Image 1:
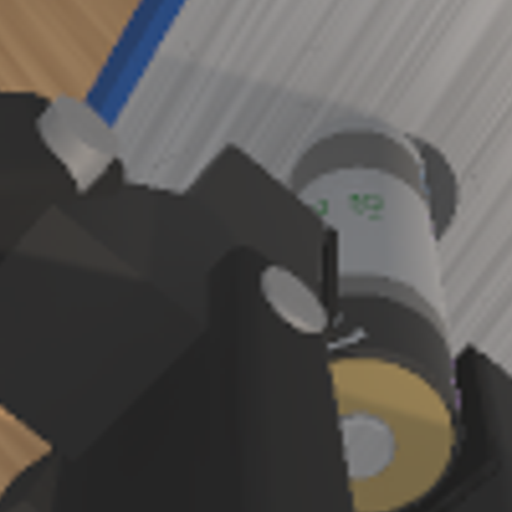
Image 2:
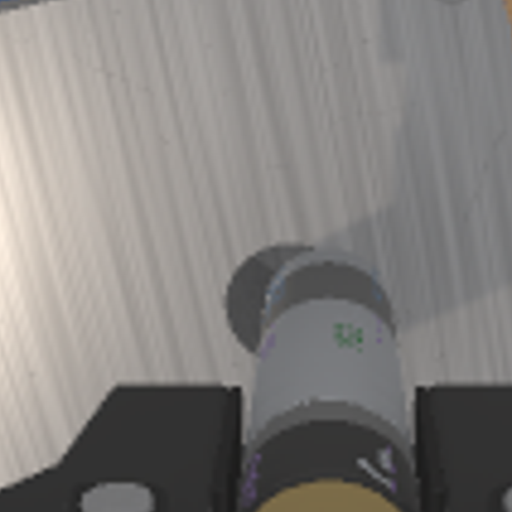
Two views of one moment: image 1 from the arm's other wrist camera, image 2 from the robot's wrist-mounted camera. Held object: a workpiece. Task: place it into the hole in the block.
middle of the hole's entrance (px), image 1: (388, 197)
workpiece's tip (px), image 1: (357, 178)
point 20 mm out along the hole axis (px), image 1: (394, 277)
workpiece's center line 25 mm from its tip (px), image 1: (357, 281)
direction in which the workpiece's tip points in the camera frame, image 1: [0.01, -0.35, 0.94]
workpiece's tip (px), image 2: (328, 307)
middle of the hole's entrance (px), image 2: (290, 305)
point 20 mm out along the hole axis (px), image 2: (284, 380)
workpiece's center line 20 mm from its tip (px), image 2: (328, 382)
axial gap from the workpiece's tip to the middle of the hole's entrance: 1 mm
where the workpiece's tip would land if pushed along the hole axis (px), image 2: (328, 302)
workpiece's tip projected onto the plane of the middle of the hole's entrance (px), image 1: (357, 174)
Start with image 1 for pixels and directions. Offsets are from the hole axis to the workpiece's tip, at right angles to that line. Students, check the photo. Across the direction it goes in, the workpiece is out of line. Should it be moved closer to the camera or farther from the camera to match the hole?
Farther
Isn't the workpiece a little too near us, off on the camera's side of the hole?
Yes
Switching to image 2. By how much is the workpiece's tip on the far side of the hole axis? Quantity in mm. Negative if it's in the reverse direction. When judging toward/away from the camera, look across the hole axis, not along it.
-1
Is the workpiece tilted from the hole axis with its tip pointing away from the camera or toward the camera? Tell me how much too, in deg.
0.0°
